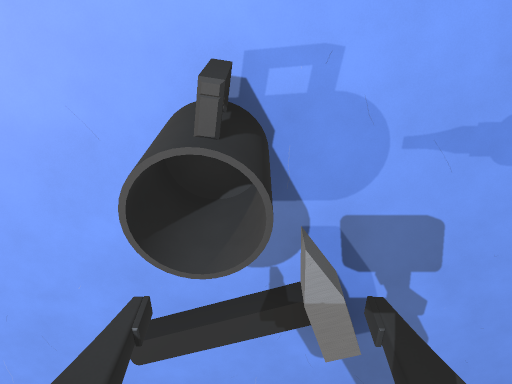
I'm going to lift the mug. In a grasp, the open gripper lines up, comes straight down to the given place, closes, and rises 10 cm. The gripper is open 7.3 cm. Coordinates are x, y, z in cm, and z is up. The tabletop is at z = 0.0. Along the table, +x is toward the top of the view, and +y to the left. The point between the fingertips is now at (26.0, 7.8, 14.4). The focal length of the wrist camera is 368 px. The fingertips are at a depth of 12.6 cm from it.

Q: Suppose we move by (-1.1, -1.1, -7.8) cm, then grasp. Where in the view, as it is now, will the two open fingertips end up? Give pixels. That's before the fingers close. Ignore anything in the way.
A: (211, 212) and (346, 212)

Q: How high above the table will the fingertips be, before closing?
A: 6.6 cm

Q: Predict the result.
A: It's held firmly, and lifts cleanly.

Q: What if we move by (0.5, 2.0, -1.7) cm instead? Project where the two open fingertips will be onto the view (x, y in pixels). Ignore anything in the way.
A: (108, 259) and (301, 259)

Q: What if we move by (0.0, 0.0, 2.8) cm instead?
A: (125, 380) and (391, 380)

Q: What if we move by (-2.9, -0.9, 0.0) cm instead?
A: (185, 360) and (377, 361)

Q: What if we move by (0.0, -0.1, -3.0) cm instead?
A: (173, 251) and (349, 251)
